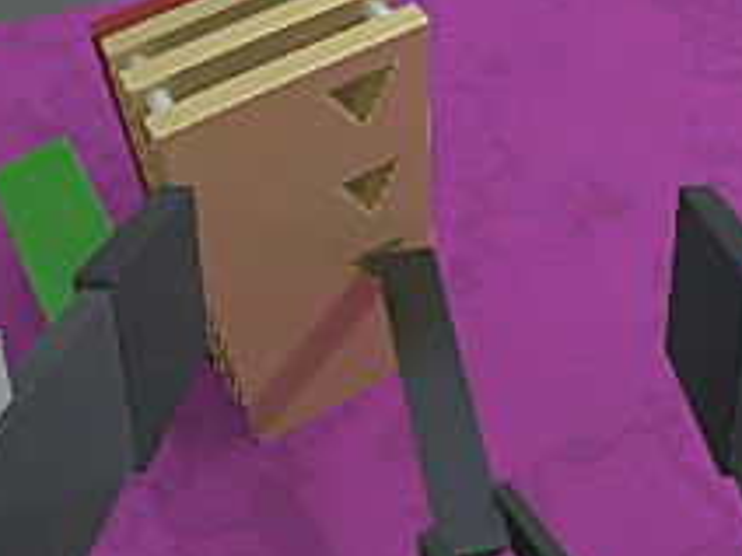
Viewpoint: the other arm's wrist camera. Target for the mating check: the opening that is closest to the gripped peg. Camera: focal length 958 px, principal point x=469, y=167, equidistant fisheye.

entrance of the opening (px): x=376, y=261
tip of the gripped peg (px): x=404, y=257
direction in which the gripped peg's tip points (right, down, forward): [-0.22, -0.75, 0.62]
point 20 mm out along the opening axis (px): x=416, y=313
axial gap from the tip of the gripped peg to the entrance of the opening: 2 mm
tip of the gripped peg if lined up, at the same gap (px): x=381, y=267
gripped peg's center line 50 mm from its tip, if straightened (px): x=511, y=394
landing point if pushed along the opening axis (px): x=399, y=251
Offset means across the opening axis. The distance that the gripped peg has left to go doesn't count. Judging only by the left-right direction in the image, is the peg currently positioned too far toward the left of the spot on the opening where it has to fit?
No
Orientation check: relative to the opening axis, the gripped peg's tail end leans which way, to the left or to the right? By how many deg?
left, 20.6°
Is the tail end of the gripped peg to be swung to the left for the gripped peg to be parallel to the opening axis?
no
